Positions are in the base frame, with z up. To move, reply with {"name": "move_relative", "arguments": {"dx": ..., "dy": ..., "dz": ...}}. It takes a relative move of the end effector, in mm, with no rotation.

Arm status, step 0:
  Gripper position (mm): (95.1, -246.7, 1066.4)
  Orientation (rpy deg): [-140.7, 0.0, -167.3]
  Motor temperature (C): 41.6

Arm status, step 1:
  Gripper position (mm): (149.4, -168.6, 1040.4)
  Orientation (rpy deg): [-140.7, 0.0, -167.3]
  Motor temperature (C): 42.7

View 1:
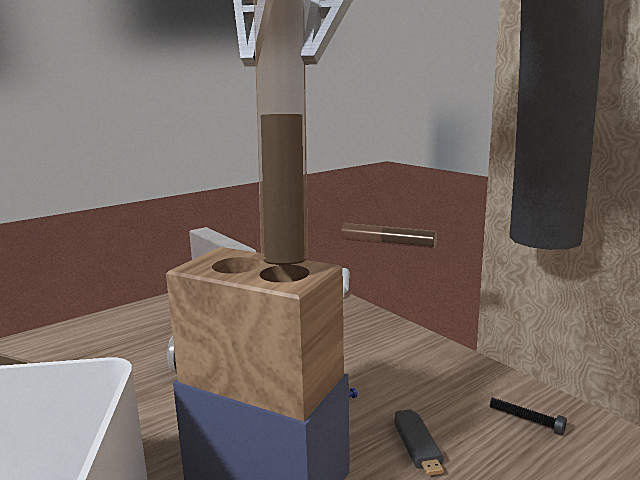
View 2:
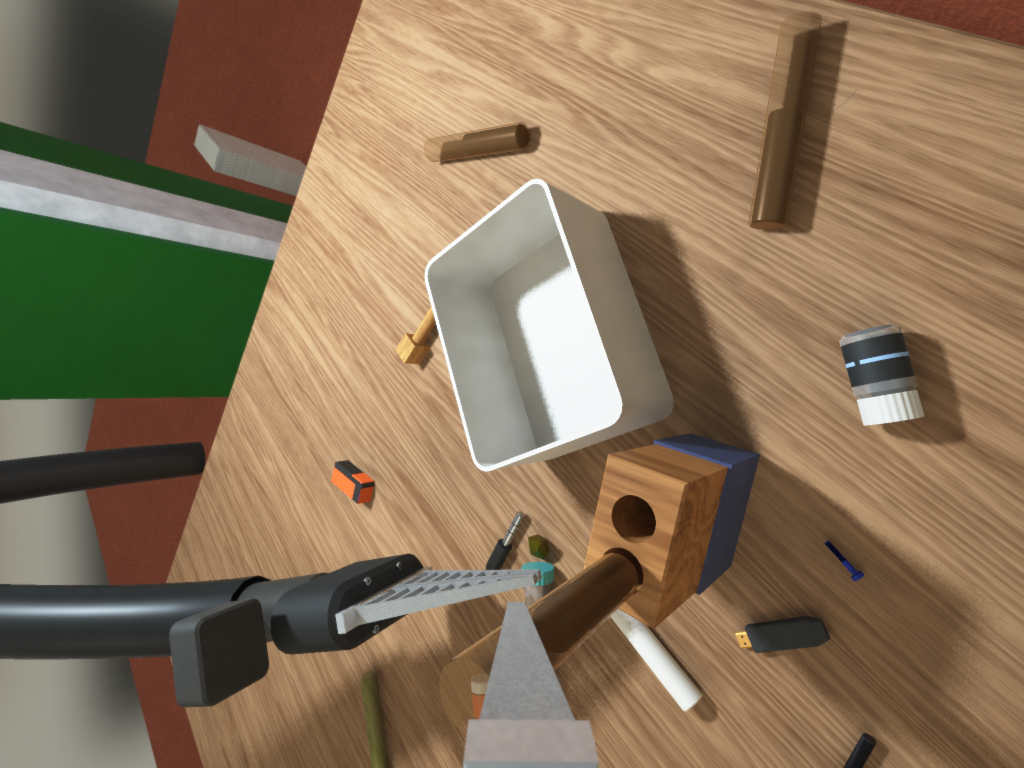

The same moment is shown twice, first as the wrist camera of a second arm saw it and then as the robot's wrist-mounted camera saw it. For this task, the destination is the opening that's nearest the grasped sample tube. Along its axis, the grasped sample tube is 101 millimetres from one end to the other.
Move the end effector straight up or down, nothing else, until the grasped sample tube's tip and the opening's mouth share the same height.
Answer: {"name": "move_relative", "arguments": {"dx": 0.0, "dy": 0.0, "dz": -5.2}}

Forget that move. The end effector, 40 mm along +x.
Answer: {"name": "move_relative", "arguments": {"dx": 40.0, "dy": 0.0, "dz": 0.0}}
